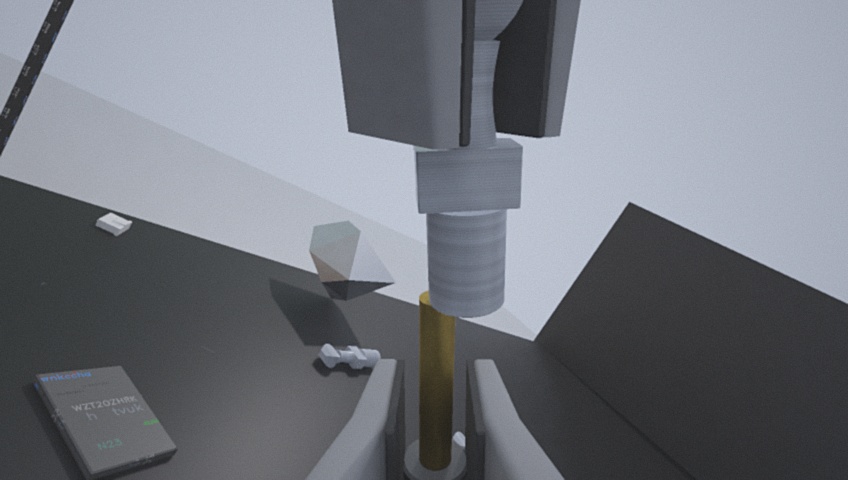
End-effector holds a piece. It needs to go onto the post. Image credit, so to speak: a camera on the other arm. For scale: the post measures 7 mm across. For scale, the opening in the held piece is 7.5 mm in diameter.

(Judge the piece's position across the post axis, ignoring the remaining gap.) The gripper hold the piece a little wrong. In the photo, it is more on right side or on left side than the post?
Right side
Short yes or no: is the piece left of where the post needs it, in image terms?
No
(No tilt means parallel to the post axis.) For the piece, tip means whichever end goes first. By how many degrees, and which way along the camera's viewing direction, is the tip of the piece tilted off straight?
1.9° away from the camera
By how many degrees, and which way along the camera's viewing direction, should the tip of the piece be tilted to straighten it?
1.9° toward the camera
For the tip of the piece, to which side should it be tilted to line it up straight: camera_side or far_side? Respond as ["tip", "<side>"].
["tip", "camera_side"]
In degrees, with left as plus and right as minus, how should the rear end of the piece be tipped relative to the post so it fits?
-2.1°
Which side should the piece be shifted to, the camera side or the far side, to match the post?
The far side, 1.4 mm.
